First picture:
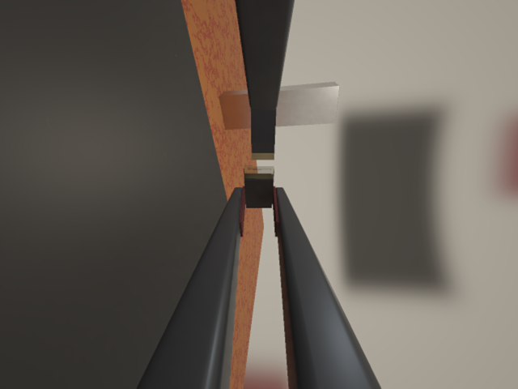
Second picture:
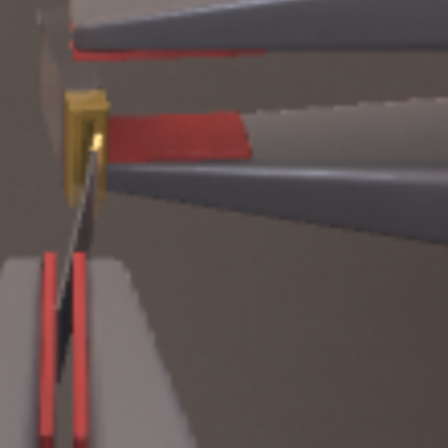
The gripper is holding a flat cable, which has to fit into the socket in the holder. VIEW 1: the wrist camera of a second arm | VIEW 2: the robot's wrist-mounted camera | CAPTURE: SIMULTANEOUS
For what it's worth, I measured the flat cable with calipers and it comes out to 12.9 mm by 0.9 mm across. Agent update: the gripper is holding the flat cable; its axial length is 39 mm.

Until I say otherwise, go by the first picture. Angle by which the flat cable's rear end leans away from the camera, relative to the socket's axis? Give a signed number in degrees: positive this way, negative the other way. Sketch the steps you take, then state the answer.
Tip at [262, 159]
20 mm back along its center line: [263, 122]
If it were straight, that would be at [263, 127]
The difference has a component of 6.1 px farther from the camera
At about 1.01 px/mm, that's 6.1 / 1.01 = 6.0 mm
Its rear end leans asin(6.0 / 20) = 17° that way, so its tip points closer to the camera
Final answer: 17

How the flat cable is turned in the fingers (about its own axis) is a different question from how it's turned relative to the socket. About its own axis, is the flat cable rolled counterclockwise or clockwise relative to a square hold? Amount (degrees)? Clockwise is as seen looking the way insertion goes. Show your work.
Across its tip, its midline runs from [251, 159] to [274, 159]
Square in the fingers, that would run from [251, 159] to [274, 159]
So it's rolled about 0°
Final answer: 0 degrees

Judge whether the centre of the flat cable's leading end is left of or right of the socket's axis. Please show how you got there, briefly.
Tip at [262, 159], socket at [258, 168]
Gap along the axis ≈ 6.7 mm
Pushed straight in, it lands at [262, 168]
Its miss has a component of 3.7 px right
Scale that way ≈ 1.71 px/mm
Offset = 3.7 / 1.71 = 2.2 mm
Final answer: Right

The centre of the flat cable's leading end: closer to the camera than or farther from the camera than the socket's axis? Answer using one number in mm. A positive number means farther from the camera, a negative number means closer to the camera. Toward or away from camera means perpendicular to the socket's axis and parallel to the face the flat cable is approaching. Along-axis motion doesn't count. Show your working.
The first picture: tip at [262, 159], socket at [258, 168]
The second picture: tip at [97, 171], socket at [88, 158]
Let g be the gap along the axis, d the offset away from the first picture's camera, and s the offset to the right in the first picture
s ≈ 2.2 mm
In the first picture it looks 5.1 mm out along the axis: 0.76 g + 0.64 d - 0.01 s = 5.1
In the second picture it looks 0.7 mm across the axis (right is positive): -0.96 d + 0.27 s = 0.7
Solving: g = 6.8 mm, d = -0.1 mm
Final answer: -0.1

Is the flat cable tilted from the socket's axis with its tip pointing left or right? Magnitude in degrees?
0 degrees

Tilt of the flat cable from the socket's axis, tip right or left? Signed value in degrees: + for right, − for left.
0
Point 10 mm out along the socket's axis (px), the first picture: [258, 154]
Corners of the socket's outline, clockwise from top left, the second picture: [84, 121], [94, 120], [92, 194], [83, 194]
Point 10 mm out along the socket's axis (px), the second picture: [100, 195]
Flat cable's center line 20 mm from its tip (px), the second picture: [78, 253]
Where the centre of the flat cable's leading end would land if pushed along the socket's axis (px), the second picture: [89, 146]
